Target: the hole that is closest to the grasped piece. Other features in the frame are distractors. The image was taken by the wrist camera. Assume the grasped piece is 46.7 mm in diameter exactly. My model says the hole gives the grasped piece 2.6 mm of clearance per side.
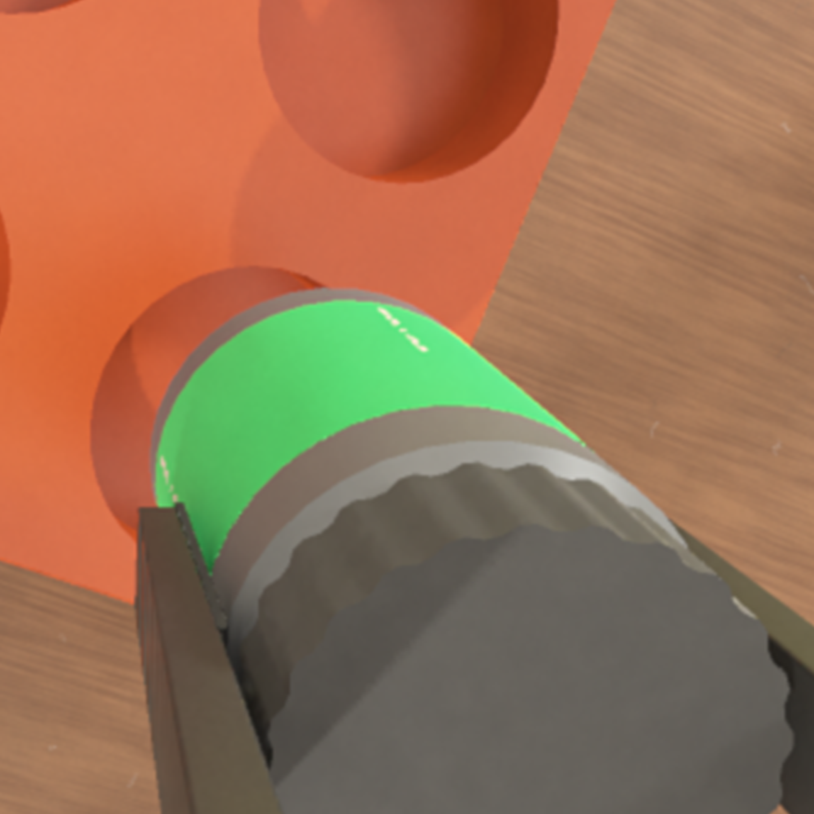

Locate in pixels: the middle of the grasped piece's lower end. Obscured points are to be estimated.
(318, 448)

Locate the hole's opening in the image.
(245, 424)

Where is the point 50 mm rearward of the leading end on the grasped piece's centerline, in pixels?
(456, 656)

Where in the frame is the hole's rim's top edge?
(249, 266)

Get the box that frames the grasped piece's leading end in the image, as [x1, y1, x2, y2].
[163, 298, 475, 589]

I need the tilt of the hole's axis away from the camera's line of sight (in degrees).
27 degrees

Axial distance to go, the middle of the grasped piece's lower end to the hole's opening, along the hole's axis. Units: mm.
30.9 mm

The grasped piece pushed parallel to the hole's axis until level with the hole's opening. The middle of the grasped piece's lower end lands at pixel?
(232, 393)

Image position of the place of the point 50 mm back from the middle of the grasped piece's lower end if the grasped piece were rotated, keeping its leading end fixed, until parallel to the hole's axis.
(550, 595)

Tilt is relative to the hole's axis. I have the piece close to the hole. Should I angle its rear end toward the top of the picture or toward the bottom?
Top

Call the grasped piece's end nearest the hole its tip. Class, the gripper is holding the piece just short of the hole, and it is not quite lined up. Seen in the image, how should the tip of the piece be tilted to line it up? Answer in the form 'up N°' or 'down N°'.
down 7°

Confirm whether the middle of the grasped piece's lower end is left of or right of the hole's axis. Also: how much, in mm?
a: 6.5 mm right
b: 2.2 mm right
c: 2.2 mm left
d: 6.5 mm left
c

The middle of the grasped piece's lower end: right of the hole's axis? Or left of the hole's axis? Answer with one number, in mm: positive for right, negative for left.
-2.2

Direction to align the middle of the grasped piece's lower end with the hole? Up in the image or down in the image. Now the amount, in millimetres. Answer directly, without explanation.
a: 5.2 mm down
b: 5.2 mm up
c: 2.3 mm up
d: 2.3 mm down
a

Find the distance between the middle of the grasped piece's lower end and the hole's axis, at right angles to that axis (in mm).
5.7 mm
